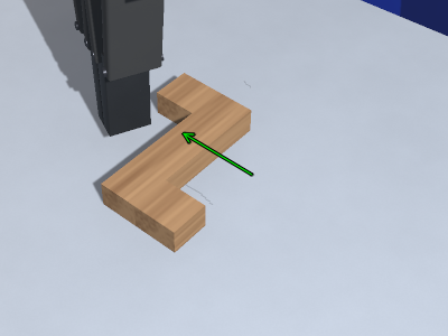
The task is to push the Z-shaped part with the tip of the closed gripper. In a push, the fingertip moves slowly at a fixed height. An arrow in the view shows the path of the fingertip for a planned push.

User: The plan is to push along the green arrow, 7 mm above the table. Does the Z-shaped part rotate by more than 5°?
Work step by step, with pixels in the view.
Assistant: The push goes from [251, 174] to [183, 133].
In the view, it goes mostly left.
The center of mass is at [179, 155].
The push's line passes above the center of mass.
Pushing left, above the center of mass, turns it counterclockwise.
Answer: Yes
